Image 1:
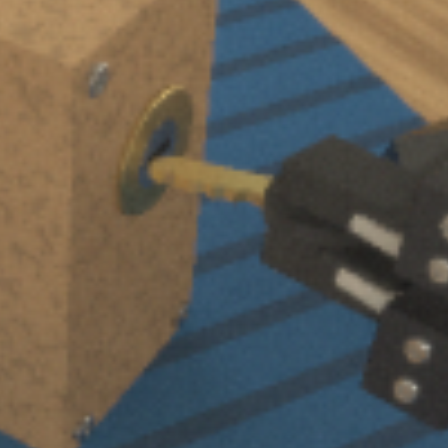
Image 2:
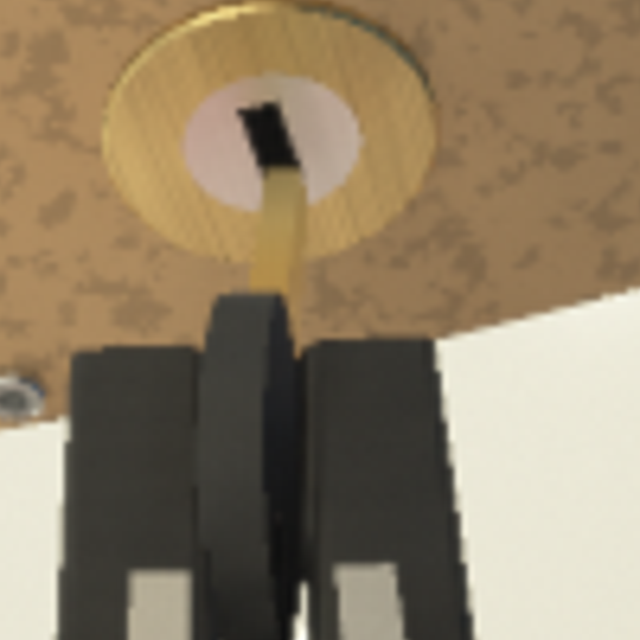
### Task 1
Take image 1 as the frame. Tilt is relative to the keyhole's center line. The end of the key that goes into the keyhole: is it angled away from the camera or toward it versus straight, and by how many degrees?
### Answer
Toward the camera, 5°
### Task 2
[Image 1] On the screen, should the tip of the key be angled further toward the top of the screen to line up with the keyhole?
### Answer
Yes
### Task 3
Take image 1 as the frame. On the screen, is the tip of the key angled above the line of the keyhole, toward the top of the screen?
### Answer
No
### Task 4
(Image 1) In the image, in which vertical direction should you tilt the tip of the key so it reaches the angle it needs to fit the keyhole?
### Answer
Up
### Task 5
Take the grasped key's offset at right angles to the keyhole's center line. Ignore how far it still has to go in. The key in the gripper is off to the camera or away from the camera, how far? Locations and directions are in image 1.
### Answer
To the camera, 3 mm.
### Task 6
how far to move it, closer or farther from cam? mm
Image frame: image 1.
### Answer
farther, 3 mm
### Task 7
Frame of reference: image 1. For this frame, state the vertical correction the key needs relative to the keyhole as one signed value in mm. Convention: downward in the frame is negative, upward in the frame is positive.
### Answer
+3 mm
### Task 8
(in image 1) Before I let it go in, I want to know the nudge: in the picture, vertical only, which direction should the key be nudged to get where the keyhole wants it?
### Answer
Up
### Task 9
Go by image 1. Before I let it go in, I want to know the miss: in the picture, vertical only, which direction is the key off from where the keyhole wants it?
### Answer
Down
